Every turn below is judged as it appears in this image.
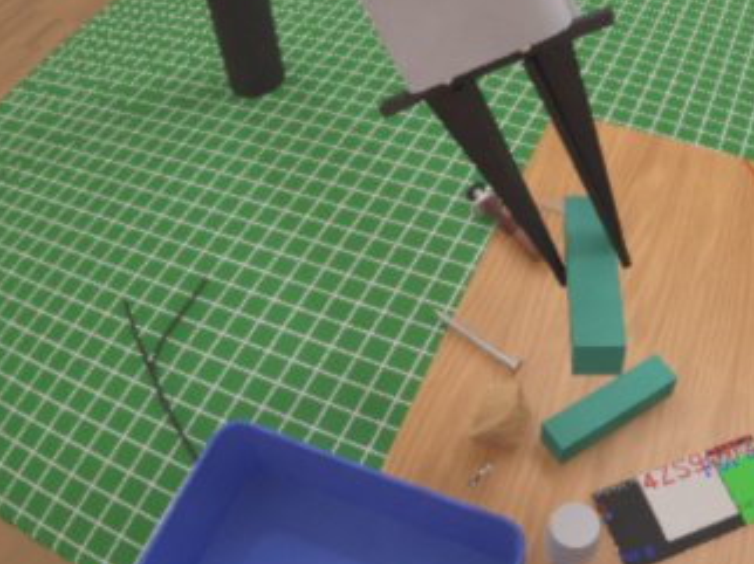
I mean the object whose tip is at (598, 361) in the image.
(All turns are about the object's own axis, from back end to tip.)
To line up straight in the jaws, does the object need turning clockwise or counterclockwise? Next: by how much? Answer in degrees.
Counterclockwise, 26 degrees
